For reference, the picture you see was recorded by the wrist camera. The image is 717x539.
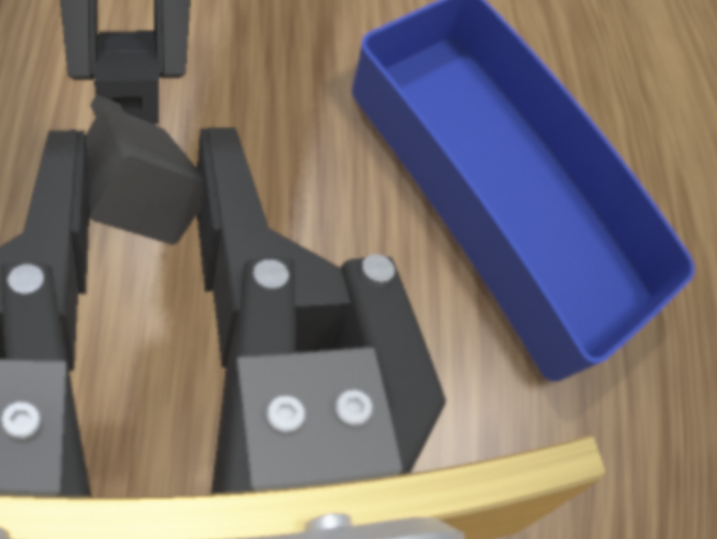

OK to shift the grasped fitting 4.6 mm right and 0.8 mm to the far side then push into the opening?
No. Tilt the grasped fitting's rear end 13.8 degrees left, pivoting on its tip. Turn it 30.5 degrees counterclockwise, as seen from its rear end. Then make that move, and push it straight in.
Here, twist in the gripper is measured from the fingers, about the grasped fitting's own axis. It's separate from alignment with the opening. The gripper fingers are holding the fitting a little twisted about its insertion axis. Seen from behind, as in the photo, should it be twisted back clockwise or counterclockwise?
Counterclockwise
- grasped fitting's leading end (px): [104, 104]
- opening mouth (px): [127, 103]
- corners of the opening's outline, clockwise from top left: [111, 97], [142, 96], [142, 109], [111, 110]
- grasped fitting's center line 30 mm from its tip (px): [143, 183]
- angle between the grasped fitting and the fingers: 17.6 degrees
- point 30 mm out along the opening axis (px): [128, 180]
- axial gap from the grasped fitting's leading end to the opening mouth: 2.3 mm
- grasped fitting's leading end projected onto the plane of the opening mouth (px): [105, 99]
